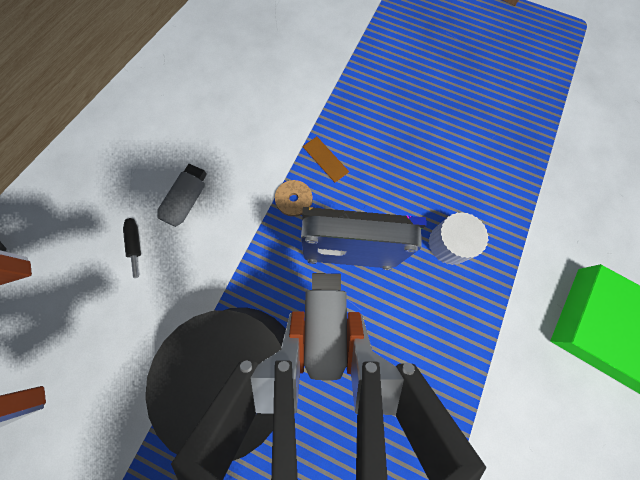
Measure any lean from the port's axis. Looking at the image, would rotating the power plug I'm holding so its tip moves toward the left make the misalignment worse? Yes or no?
Yes

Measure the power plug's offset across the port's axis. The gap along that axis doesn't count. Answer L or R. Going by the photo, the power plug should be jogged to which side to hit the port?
R

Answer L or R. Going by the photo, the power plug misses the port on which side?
L

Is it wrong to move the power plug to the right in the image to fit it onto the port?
No
